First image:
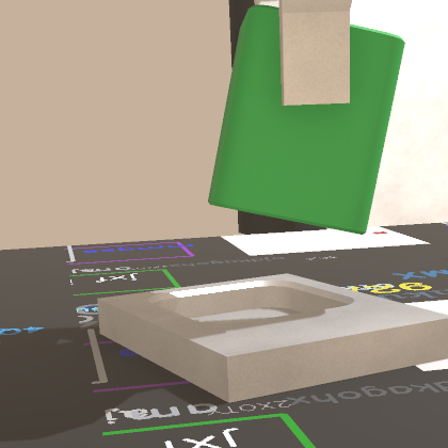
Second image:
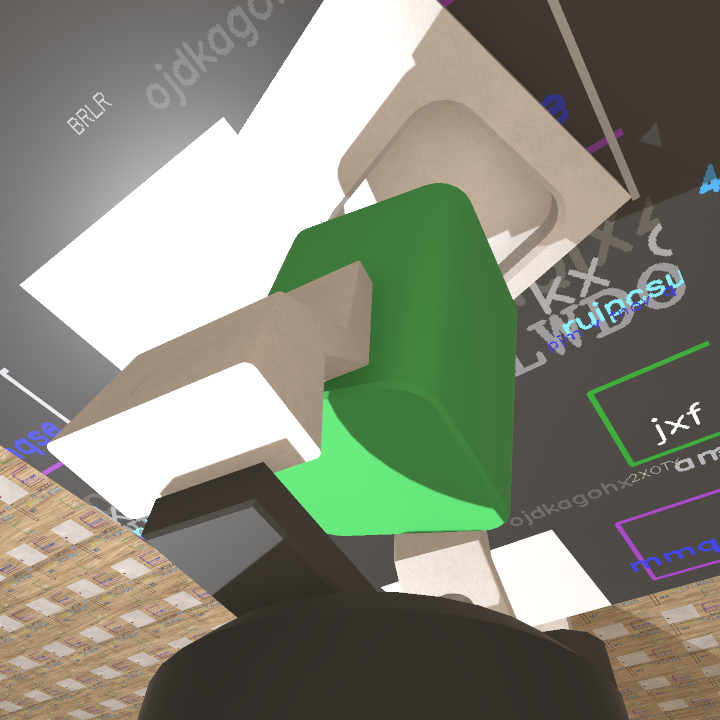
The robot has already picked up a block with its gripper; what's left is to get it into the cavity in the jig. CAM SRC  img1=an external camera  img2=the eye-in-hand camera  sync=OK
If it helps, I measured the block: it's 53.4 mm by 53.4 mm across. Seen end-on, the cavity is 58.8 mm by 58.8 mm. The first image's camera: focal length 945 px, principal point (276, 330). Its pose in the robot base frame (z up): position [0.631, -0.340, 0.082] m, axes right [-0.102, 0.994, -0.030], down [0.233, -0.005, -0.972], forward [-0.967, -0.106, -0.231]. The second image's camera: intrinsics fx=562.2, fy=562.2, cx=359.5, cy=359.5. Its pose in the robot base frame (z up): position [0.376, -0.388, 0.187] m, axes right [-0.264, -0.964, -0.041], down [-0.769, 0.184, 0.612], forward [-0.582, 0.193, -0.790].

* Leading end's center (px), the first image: (282, 219)
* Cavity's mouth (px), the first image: (249, 299)
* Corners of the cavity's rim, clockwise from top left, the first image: (143, 297), (277, 279), (361, 302), (213, 325)
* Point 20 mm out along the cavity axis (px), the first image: (247, 245)
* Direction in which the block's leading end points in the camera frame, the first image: [-0.19, 0.97, 0.12]
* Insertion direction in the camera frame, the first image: [0.03, 0.97, 0.23]
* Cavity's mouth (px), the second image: (443, 227)
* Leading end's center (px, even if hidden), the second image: (406, 280)
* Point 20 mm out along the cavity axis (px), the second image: (448, 255)
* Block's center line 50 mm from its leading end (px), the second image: (373, 418)
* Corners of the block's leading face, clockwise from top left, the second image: (287, 236), (456, 175), (520, 323), (370, 355)
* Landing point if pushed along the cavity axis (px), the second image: (404, 236)
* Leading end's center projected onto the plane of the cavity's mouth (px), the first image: (285, 299)
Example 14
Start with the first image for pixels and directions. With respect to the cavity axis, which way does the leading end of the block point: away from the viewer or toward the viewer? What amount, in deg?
Toward, 6°
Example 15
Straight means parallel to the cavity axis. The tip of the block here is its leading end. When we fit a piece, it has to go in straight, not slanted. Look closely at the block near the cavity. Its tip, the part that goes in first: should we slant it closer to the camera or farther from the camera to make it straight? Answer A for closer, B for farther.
B
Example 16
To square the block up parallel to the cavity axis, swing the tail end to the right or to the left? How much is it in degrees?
Left, 13°
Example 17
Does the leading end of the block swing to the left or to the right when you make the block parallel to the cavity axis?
Right
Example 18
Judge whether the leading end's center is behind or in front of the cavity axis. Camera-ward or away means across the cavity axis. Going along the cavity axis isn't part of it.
In front
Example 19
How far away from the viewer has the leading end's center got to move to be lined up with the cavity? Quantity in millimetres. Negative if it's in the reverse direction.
1.4
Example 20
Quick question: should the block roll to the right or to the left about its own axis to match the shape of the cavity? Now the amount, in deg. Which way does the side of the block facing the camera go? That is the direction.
Right, 24°
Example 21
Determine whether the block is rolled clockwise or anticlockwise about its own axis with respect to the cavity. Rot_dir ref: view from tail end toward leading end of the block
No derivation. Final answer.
Clockwise
